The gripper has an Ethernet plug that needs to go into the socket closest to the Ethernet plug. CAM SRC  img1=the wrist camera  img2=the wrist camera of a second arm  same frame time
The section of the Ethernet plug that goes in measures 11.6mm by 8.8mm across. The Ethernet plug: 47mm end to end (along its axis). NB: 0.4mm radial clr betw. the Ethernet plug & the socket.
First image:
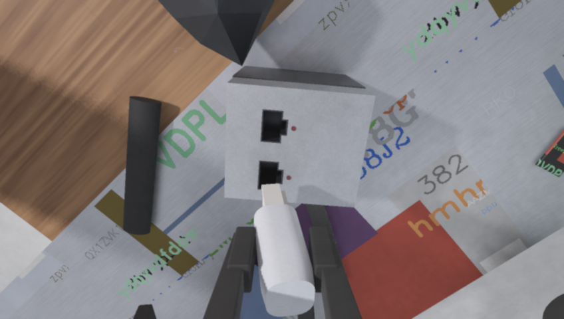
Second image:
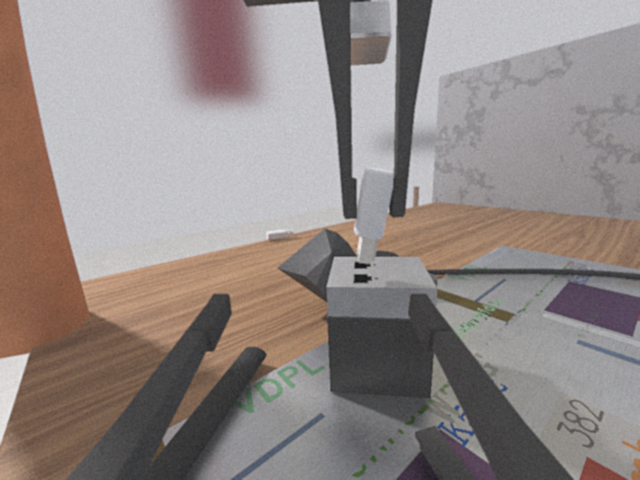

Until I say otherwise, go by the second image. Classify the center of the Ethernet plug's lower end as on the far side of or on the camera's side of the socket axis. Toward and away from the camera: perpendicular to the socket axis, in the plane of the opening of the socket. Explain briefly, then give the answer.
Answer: The second image: tip at (363, 258), socket at (360, 278)
The first image: tip at (270, 196), socket at (268, 175)
Let g be the gap along the axis, d the offset away from the second image's camera, and s the offset to the right in the second image
s ≈ 1.7 mm
In the second image it looks 10.9 mm out along the axis: 0.92 g + 0.4 d = 10.9
In the first image it looks 7.8 mm out along the axis: 0.4 g - 0.92 d - 0.02 s = 7.8
Solving: g = 13.1 mm, d = -2.8 mm
Answer: Camera's side
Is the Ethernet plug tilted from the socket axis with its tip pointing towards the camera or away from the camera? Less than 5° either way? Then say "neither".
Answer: Away
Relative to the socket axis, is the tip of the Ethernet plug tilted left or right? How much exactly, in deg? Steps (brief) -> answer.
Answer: Tip at (363, 258)
30 mm back along its center line: (372, 205)
If it were straight, that would be at (363, 203)
The difference has a component of 9.4 px right
At about 2.0 px/mm, that's 9.4 / 2.0 = 4.7 mm
Its rear end leans asin(4.7 / 30) = 9° that way, so its tip points left
Answer: Left, 9°
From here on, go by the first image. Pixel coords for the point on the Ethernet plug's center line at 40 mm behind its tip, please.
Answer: (286, 278)
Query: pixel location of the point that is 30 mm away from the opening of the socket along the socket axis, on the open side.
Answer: (264, 211)
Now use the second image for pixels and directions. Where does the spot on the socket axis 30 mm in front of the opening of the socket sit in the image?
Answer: (360, 226)
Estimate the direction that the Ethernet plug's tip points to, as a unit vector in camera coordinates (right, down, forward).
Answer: [-0.09, 0.91, 0.41]
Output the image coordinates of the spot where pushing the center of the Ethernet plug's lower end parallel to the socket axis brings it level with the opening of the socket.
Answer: (363, 280)
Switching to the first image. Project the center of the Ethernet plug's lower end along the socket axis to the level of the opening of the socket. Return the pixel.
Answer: (271, 182)
